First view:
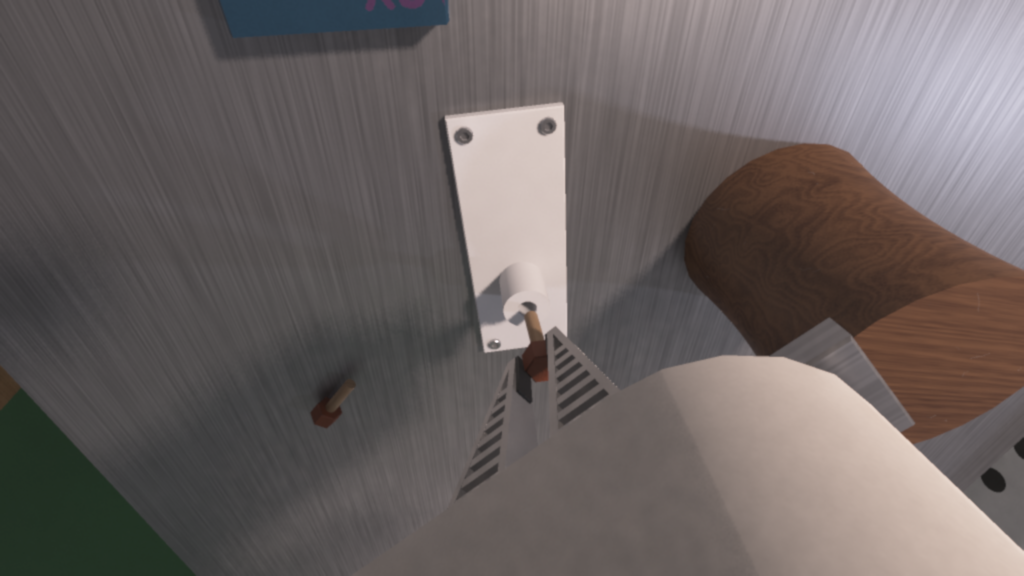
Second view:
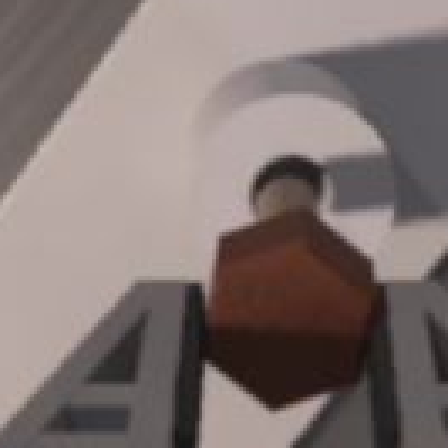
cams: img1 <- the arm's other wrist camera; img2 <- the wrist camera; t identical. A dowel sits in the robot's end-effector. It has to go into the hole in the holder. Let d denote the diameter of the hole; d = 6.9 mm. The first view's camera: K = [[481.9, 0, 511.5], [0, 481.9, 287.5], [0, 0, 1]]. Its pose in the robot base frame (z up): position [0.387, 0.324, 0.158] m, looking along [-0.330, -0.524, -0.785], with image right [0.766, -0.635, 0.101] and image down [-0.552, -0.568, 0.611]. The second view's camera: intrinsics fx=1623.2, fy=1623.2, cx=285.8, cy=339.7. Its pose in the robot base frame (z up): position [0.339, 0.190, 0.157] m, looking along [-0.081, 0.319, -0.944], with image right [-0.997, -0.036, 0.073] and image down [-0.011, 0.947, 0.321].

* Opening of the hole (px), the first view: [527, 309]
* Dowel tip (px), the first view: [530, 316]
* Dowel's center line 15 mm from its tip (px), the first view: [537, 342]
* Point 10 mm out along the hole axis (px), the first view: [530, 327]
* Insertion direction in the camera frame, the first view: [-0.10, -0.61, 0.79]
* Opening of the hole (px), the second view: [293, 196]
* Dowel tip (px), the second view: [287, 206]
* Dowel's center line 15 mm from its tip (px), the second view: [288, 265]
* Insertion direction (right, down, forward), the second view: [-0.07, -0.32, 0.94]
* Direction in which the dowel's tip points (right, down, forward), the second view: [0.00, -0.36, 0.93]
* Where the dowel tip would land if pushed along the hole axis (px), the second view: [283, 193]
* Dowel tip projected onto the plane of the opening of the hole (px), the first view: [529, 308]

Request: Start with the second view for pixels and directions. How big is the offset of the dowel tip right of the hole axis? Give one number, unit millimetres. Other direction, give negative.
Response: -0.8

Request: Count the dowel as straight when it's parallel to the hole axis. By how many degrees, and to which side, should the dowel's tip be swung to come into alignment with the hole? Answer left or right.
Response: 4 degrees, left

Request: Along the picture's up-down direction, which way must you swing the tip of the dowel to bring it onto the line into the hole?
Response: Downward

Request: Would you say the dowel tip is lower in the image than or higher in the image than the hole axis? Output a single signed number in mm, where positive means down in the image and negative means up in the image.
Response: -0.3

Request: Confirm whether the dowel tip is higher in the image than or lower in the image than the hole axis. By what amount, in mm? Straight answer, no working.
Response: 0.3 mm higher

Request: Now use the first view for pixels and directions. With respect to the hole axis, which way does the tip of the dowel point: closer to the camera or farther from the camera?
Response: Farther

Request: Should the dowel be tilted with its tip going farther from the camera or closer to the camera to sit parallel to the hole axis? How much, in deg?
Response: 4° closer

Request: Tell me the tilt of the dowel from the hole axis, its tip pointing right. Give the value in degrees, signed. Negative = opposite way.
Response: -2
